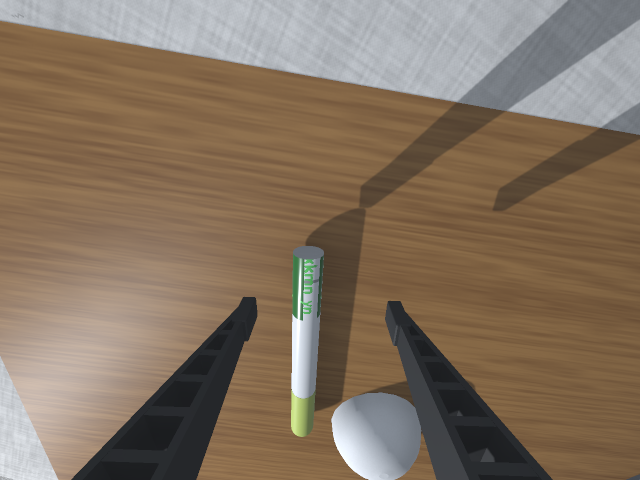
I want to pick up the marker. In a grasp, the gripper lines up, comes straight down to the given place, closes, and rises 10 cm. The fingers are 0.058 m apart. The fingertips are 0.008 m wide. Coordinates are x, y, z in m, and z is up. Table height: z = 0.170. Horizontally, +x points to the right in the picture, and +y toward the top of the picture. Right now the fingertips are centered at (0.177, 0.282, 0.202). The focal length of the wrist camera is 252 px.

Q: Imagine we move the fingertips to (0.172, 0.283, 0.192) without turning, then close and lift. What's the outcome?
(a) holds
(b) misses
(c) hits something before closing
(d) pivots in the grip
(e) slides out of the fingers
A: b
